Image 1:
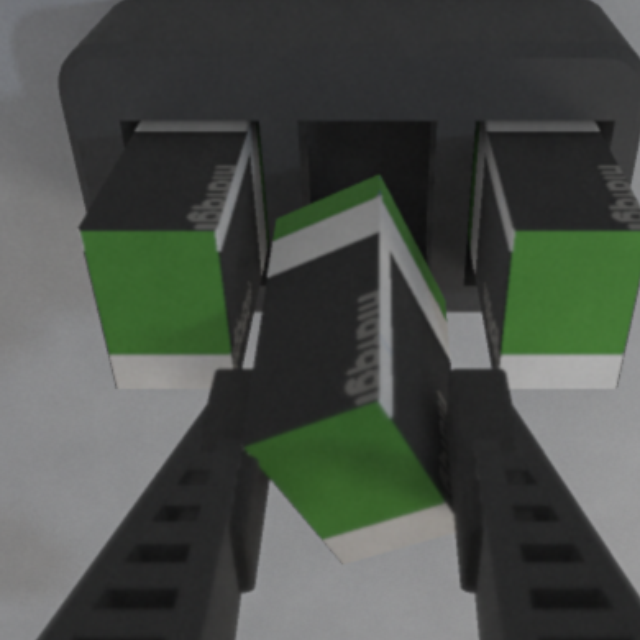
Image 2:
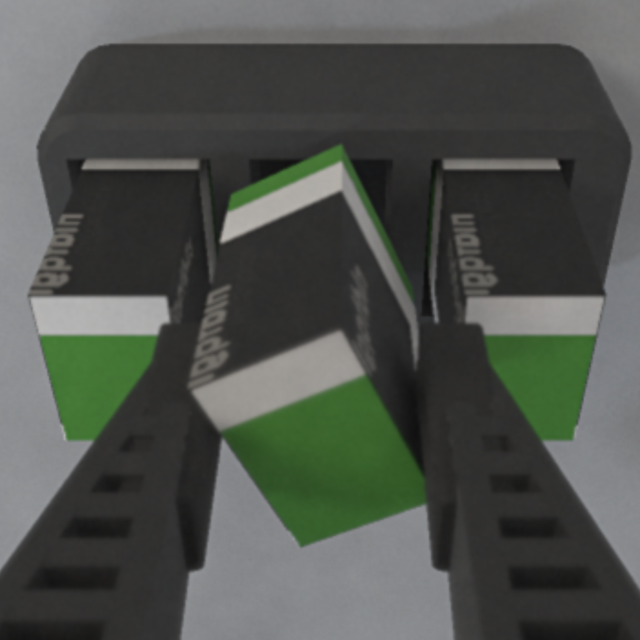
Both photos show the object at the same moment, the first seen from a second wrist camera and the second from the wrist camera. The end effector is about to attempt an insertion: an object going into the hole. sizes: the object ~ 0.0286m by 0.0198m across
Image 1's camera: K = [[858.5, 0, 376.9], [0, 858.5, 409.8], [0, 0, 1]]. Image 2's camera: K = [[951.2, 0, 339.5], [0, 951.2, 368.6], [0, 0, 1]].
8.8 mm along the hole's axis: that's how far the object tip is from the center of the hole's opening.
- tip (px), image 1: [364, 259]
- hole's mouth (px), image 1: [367, 208]
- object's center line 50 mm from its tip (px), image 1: [359, 464]
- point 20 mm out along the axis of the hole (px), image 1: [366, 261]
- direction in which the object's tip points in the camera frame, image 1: [0.00, -0.70, 0.72]
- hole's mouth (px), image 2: [321, 242]
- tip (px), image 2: [324, 241]
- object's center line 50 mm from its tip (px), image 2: [319, 423]
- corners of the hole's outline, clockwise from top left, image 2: [248, 159], [392, 159], [386, 316], [259, 316]
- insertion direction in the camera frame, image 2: [0.00, -0.64, 0.77]
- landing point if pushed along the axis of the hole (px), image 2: [325, 214]
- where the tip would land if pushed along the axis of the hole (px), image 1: [364, 237]
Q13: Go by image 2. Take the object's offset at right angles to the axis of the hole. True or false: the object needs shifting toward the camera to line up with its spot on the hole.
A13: False
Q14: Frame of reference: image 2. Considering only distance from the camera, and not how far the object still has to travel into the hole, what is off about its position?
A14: It is too close to the camera
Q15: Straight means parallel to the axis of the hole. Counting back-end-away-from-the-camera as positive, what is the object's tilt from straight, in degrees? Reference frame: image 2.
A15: -5.4 degrees
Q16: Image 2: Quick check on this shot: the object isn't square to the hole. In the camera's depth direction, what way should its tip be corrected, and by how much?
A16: Toward the camera, 5.4°
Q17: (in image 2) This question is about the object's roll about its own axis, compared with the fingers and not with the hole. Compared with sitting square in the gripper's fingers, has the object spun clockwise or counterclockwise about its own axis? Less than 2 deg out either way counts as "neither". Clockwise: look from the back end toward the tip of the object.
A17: counterclockwise
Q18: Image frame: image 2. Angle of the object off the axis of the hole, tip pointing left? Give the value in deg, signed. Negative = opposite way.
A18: -0.1
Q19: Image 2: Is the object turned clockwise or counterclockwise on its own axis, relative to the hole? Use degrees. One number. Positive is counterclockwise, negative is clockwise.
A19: +25.5
